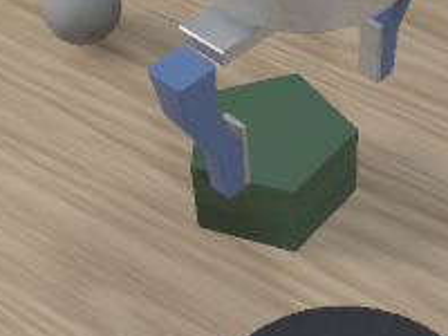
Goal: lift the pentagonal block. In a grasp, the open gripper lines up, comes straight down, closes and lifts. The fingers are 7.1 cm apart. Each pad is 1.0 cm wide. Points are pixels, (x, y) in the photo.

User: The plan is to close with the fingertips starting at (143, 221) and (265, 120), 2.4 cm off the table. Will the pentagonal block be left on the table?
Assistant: Yes.
